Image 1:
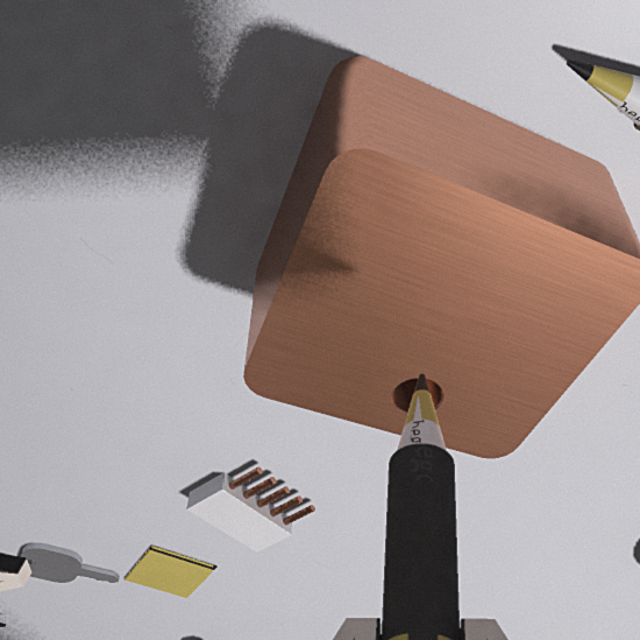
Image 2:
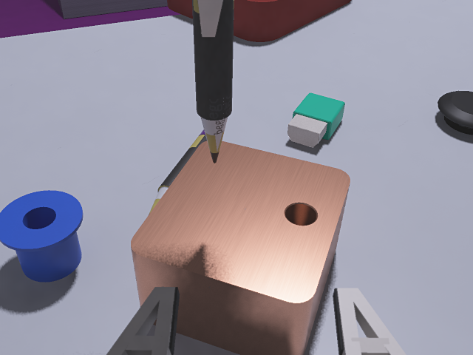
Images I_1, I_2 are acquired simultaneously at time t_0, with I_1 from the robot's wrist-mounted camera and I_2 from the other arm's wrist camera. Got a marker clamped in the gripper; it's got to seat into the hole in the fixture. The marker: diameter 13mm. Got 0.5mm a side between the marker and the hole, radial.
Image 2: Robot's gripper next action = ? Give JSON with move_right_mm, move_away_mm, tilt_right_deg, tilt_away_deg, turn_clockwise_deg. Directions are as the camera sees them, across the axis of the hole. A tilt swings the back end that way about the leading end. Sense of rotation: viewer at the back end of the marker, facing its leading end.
{"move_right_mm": 37.7, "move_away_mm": 7.5, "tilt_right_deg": 0, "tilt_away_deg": 4, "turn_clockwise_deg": 0}
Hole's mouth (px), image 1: [417, 397]
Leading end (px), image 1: [422, 375]
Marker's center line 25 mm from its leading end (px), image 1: [421, 462]
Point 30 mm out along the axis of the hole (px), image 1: [424, 479]
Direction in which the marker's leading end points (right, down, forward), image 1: [0.03, -0.75, 0.66]
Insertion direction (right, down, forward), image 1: [-0.04, -0.76, 0.65]
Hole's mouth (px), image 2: [301, 213]
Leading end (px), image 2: [214, 162]
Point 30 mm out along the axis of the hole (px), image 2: [308, 160]
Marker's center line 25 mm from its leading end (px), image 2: [214, 111]
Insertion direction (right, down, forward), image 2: [-0.02, 0.77, 0.64]
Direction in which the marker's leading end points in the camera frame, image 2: [-0.02, 0.72, 0.69]
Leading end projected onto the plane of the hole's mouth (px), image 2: [215, 219]
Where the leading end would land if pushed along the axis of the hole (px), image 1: [413, 286]

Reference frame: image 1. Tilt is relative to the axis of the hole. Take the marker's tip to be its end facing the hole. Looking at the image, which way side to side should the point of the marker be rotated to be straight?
Left

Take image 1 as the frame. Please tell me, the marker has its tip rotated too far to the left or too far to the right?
Too far to the right.

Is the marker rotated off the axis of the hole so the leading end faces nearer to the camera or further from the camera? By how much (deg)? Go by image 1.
0.7 degrees further
